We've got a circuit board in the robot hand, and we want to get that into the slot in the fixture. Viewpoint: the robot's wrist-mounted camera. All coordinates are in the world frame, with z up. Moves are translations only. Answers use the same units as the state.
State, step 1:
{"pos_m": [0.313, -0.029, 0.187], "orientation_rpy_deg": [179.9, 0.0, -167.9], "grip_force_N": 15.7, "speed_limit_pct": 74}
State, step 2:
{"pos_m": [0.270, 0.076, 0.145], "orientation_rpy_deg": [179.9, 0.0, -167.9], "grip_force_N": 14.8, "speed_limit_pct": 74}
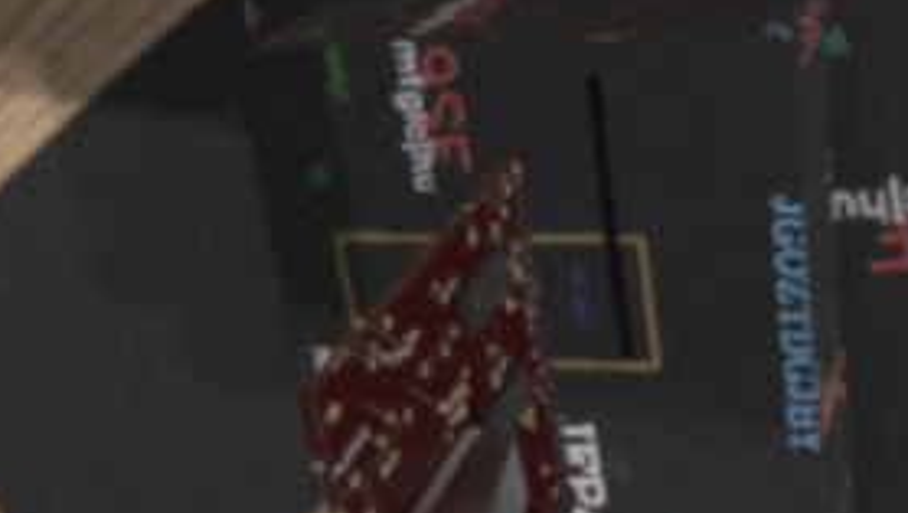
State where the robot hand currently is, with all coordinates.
[0.270, 0.076, 0.145]
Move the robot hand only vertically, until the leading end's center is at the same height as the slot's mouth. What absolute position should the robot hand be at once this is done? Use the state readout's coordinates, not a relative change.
[0.270, 0.076, 0.115]
